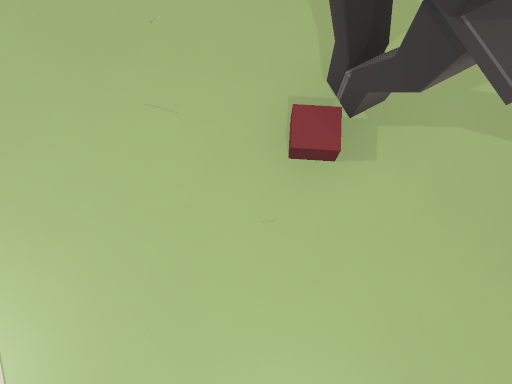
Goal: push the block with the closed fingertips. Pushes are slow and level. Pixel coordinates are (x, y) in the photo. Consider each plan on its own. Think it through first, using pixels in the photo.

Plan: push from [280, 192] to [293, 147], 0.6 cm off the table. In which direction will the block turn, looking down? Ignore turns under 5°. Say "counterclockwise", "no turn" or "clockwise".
Center of mass: [314, 133]
Looking along the push, its line passes 0.7 cm left of the center of mass.
Pushing on the left turns it clockwise.
Answer: clockwise

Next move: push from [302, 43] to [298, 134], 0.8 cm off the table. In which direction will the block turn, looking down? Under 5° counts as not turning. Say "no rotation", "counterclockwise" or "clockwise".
Center of mass: [314, 133]
Looking along the push, its line passes 0.7 cm right of the center of mass.
Pushing on the right turns it counterclockwise.
Answer: counterclockwise

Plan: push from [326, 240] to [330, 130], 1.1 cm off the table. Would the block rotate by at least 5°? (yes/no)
Center of mass: [314, 133]
Looking along the push, its line passes 0.7 cm right of the center of mass.
Pushing on the right turns it counterclockwise.
Answer: yes

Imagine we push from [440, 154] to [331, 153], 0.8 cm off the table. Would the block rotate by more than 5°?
Center of mass: [314, 133]
Looking along the push, its line passes 0.9 cm left of the center of mass.
Pushing on the left turns it clockwise.
Answer: Yes

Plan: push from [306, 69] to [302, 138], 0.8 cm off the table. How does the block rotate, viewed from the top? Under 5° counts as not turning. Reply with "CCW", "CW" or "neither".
Center of mass: [314, 133]
Looking along the push, its line passes 0.5 cm right of the center of mass.
Pushing on the right turns it counterclockwise.
Answer: CCW

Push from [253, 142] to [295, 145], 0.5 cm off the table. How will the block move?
Center of mass: [314, 133]
Looking along the push, its line passes 0.5 cm right of the center of mass.
Pushing on the right turns it counterclockwise.
Answer: It slides, and turns counterclockwise by about 30° (seen from above).

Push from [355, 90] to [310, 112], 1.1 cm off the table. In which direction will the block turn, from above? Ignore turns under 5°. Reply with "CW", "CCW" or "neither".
Center of mass: [314, 133]
Looking along the push, its line passes 0.9 cm right of the center of mass.
Pushing on the right turns it counterclockwise.
Answer: CCW

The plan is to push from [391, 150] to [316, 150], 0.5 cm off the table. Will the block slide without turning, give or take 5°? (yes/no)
Center of mass: [314, 133]
Looking along the push, its line passes 0.7 cm left of the center of mass.
Pushing on the left turns it clockwise.
Answer: no
